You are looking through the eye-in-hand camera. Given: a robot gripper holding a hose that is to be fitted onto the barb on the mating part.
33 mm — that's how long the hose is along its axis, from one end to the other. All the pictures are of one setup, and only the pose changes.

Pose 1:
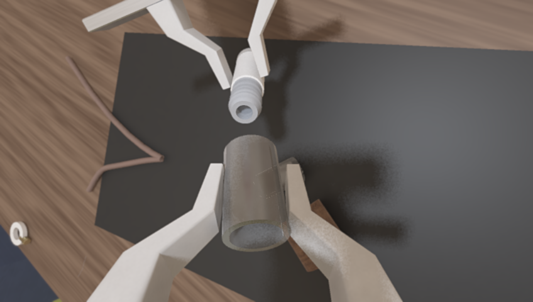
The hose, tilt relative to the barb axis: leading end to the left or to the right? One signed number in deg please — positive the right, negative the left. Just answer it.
-7
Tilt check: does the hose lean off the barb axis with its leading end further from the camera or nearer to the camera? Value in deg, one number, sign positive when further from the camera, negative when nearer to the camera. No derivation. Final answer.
-4
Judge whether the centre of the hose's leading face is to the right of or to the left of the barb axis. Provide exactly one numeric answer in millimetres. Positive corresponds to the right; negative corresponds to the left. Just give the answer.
4.3

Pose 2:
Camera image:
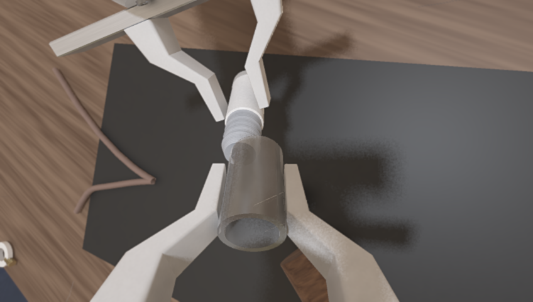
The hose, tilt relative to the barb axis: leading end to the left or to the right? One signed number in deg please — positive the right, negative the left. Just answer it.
0
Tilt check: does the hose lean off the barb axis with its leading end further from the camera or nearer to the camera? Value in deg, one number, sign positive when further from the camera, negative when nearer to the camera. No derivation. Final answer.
0
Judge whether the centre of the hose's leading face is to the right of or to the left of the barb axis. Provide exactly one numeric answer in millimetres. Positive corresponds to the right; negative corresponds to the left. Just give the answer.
6.2

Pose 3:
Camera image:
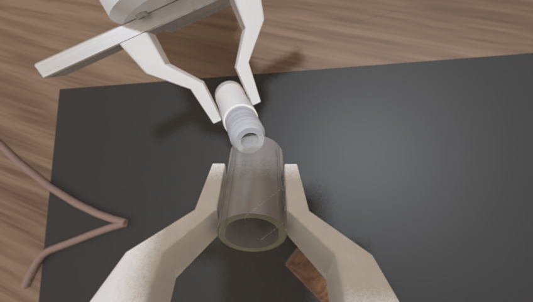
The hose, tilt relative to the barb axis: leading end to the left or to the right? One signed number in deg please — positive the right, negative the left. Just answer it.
18
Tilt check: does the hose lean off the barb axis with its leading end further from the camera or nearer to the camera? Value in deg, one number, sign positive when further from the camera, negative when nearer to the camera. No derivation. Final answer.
-4
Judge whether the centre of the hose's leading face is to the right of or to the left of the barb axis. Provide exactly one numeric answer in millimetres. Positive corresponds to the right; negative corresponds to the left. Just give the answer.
0.0

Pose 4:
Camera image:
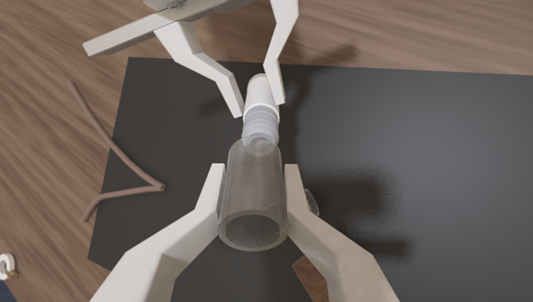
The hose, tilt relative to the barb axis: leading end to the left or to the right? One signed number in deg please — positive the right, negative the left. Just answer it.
-2
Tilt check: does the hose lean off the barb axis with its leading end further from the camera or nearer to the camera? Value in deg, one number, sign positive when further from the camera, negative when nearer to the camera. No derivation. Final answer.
-2
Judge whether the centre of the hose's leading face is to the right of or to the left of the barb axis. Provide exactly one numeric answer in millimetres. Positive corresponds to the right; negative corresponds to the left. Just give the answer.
-1.6

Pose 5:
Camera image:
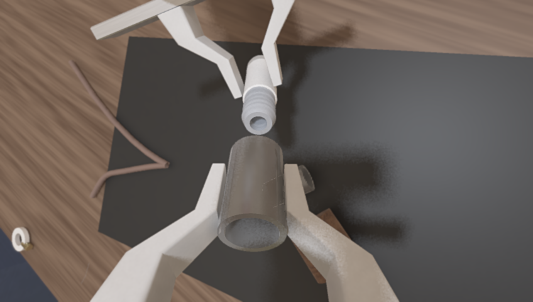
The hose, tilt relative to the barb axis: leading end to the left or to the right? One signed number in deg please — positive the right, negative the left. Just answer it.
0
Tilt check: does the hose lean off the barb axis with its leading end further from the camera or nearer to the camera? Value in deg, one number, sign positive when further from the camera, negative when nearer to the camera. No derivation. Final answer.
0
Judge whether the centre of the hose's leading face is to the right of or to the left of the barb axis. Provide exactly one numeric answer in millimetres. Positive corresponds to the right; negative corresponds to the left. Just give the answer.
0.0

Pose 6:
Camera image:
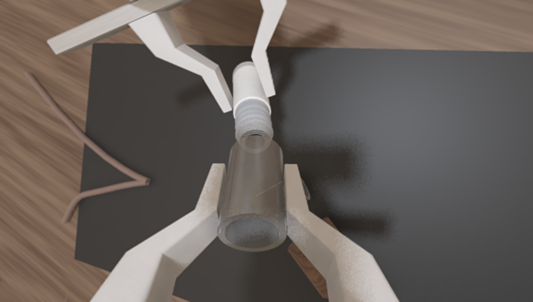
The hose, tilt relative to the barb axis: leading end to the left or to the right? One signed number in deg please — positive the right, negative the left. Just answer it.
6
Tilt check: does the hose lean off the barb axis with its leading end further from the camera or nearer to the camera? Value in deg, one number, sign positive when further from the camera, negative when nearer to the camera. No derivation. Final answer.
1

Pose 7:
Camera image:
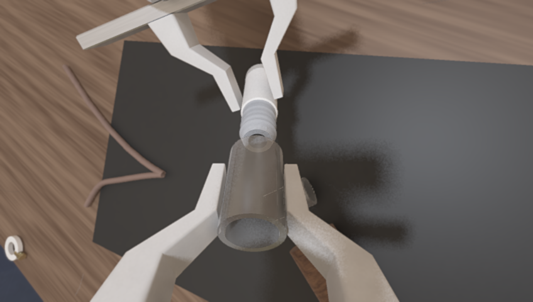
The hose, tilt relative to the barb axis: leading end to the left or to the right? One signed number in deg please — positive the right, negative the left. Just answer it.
0
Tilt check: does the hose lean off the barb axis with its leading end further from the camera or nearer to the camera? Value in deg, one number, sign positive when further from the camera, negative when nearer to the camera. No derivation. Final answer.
0
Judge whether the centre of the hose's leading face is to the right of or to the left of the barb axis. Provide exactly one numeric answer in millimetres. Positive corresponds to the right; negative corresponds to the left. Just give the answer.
-0.1

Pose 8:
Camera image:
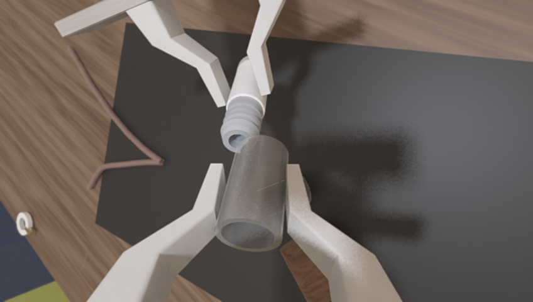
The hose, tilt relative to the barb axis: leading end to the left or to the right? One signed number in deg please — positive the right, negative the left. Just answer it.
2
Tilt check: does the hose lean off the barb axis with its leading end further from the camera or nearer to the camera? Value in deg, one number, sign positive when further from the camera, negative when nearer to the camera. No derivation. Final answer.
-1
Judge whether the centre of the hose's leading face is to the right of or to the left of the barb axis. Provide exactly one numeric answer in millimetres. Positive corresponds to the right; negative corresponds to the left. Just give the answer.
9.7
